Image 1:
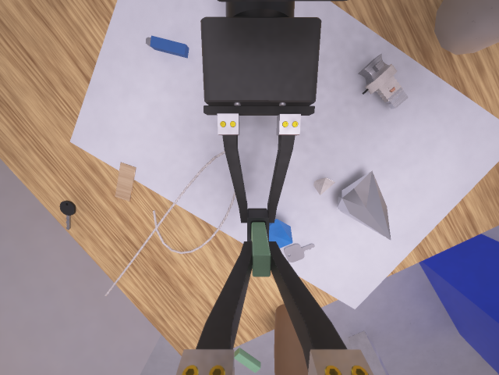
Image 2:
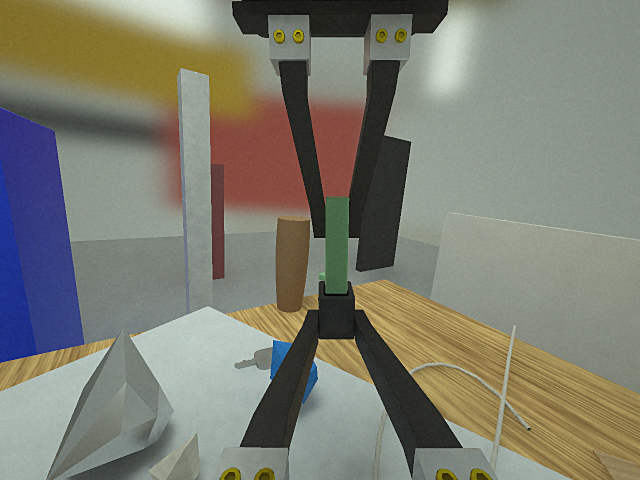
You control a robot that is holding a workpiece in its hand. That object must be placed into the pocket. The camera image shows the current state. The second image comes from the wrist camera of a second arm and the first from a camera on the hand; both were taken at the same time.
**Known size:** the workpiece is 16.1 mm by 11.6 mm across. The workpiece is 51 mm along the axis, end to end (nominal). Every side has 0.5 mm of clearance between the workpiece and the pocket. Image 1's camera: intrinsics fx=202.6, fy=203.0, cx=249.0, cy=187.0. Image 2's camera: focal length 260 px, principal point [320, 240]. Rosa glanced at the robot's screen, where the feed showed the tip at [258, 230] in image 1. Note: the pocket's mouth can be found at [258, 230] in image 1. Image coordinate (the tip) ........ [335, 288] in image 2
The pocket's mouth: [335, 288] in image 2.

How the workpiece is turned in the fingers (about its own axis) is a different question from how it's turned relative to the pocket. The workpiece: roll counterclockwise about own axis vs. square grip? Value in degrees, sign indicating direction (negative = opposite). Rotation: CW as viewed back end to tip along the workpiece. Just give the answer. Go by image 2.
0
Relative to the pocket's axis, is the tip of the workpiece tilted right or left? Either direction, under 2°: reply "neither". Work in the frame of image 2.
neither
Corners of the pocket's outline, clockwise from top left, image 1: [251, 221], [265, 221], [265, 239], [250, 239]
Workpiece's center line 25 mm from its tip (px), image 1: [259, 245]
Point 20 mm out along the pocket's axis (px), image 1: [259, 241]
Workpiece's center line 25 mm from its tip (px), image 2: [336, 244]
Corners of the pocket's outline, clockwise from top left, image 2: [324, 282], [345, 282], [348, 295], [324, 295]
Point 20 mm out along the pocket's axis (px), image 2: [336, 254]
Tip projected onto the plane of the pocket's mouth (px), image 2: [335, 288]
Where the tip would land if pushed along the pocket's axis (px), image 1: [258, 230]
